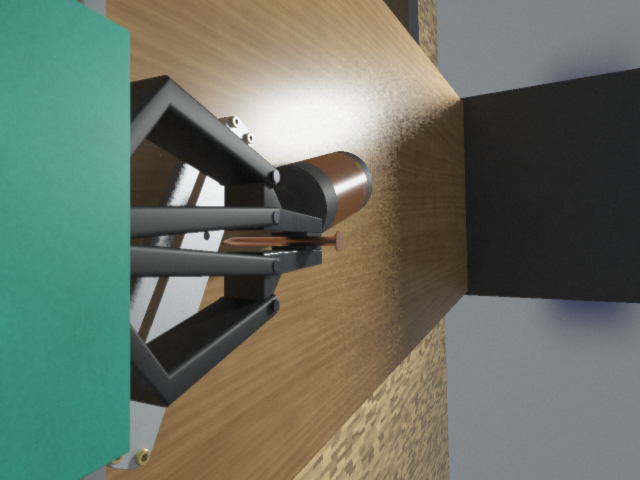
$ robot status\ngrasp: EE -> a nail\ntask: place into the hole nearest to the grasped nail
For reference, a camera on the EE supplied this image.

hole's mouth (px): [206, 235]
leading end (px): [223, 241]
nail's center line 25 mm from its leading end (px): [264, 241]
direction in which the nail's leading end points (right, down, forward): [-0.91, 0.00, 0.41]
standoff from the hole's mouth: 12 mm
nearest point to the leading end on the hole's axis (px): [223, 235]
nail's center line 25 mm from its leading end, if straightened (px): [262, 240]
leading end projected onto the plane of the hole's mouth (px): [207, 241]
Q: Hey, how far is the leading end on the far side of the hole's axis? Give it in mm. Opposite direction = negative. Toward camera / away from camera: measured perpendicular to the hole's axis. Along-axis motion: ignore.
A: 0
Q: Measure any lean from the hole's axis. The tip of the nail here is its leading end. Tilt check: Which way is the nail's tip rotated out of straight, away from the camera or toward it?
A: The tip is rotated 4.8° toward the camera.
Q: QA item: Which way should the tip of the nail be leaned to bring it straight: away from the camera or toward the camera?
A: The tip should be leaned 4.8° away from the camera.
